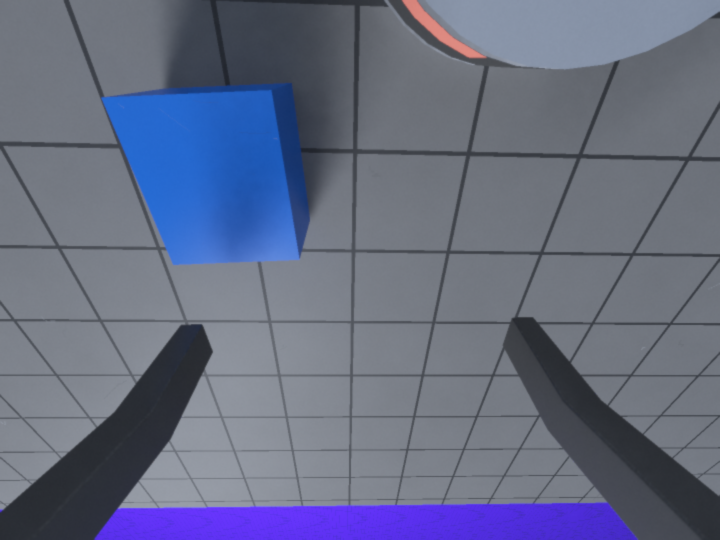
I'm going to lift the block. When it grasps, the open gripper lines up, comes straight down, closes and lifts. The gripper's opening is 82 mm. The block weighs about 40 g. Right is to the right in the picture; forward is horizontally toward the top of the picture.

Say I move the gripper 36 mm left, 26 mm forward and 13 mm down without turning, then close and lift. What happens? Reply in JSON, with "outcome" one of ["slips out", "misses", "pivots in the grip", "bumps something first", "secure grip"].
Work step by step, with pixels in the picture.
Open fingertips: [62, 235] and [376, 229]
Their height above the table: 32 mm
Way in: clear.
Between the pads: nothing. They close 4 mm short of it.
Answer: {"outcome": "misses"}

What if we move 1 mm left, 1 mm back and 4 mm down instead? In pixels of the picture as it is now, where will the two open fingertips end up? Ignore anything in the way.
[212, 331] and [498, 325]

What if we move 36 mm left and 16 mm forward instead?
[43, 295] and [378, 288]
